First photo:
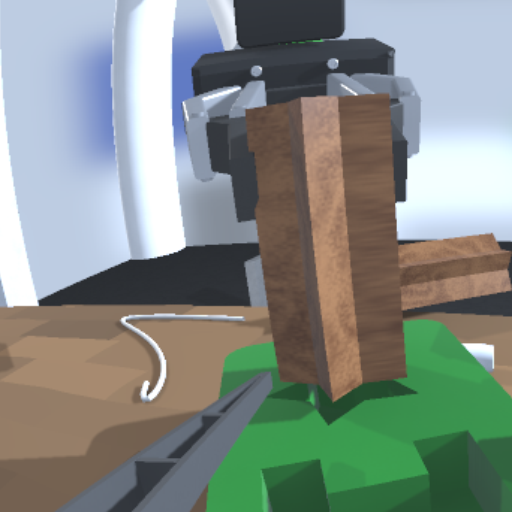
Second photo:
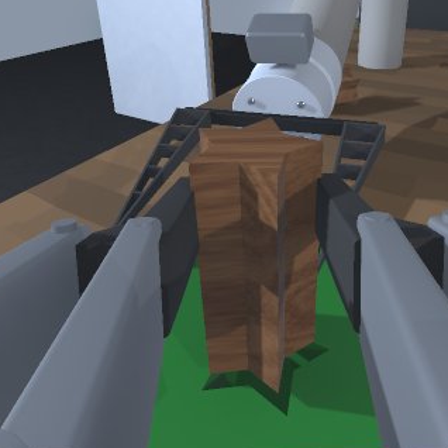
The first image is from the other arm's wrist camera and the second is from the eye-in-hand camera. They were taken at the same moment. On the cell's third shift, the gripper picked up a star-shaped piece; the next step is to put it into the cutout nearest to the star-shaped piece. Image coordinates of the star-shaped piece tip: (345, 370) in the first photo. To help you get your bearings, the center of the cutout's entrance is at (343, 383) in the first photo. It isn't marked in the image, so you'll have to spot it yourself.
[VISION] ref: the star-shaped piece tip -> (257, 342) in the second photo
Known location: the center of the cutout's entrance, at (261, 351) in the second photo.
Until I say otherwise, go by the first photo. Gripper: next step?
It's lined up and straight, so slide it straight in.
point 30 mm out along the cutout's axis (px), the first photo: (332, 293)
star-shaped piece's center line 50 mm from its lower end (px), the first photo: (328, 210)
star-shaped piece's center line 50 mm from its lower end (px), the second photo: (254, 232)
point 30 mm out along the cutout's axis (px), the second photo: (259, 289)
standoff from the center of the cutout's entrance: 4 mm
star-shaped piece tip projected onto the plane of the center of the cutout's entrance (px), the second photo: (258, 351)
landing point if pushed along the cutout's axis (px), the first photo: (347, 383)
